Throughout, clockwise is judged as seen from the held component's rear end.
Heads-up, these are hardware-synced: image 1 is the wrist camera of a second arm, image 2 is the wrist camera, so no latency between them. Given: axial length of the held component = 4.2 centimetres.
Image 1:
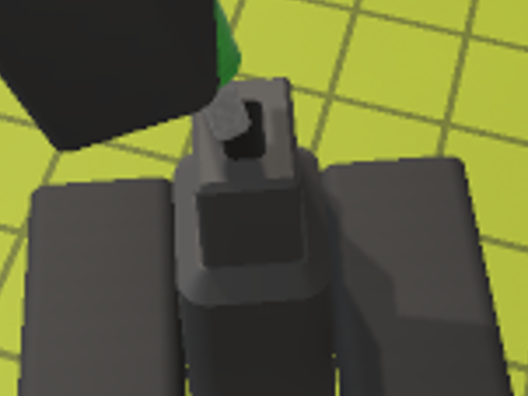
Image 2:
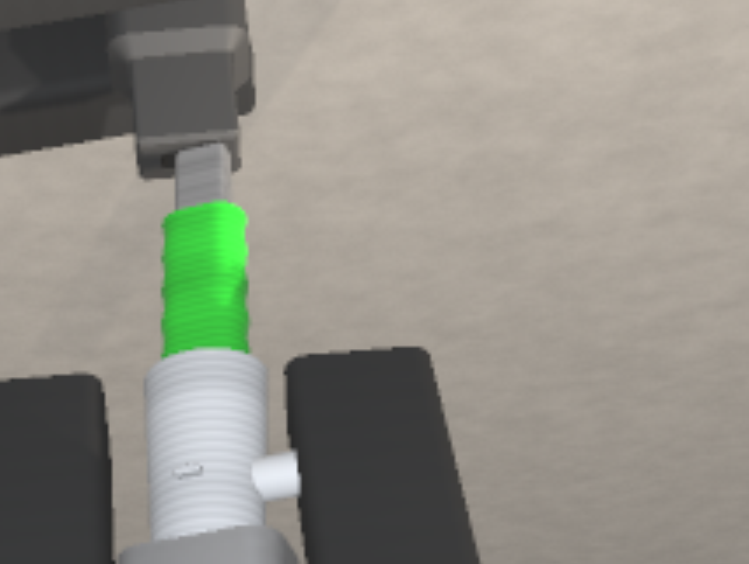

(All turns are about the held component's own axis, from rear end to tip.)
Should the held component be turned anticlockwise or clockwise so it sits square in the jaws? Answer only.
clockwise
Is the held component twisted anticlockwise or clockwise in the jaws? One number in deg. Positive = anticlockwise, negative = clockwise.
18
